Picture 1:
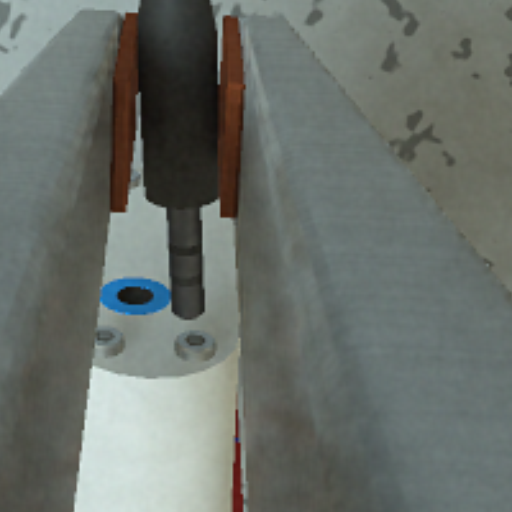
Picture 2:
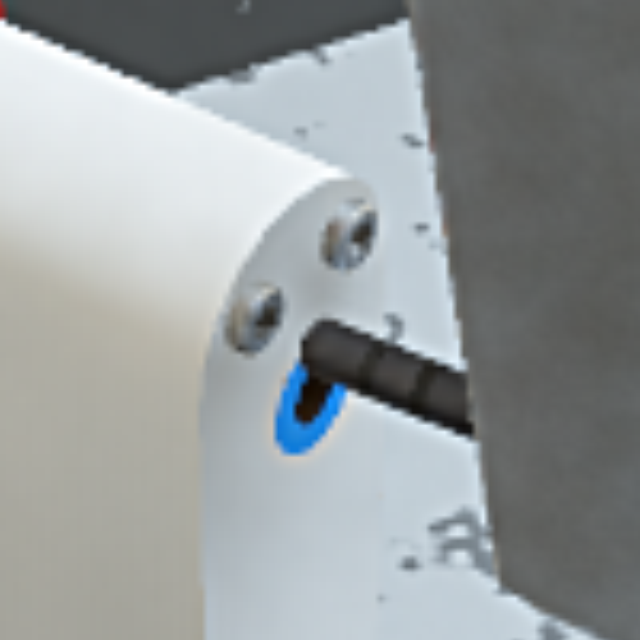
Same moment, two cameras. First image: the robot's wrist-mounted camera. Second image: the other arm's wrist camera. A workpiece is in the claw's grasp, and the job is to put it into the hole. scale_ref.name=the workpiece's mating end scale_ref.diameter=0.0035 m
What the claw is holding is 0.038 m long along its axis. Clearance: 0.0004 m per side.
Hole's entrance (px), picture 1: [135, 295]
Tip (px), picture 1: [188, 313]
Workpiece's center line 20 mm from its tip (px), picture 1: [180, 137]
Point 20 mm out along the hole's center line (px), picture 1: [137, 133]
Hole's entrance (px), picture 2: [314, 393]
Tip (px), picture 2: [310, 342]
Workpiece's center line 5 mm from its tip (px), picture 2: [383, 372]
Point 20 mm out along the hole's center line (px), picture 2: [589, 520]
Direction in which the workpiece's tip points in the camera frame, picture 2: [-0.87, -0.35, 0.33]
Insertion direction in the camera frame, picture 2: [-0.84, -0.39, 0.38]
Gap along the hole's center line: 3.9 mm
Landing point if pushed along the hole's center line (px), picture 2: [255, 317]
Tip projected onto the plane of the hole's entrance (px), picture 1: [187, 346]
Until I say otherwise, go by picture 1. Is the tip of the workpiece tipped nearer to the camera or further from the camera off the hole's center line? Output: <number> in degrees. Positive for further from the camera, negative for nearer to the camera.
-0.2
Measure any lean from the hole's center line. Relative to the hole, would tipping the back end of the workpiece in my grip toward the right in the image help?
Yes
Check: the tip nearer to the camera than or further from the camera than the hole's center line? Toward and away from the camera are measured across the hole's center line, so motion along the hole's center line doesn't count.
Nearer
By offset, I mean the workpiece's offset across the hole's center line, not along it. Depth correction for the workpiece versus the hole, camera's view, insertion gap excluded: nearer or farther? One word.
farther
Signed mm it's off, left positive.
-5.8 mm
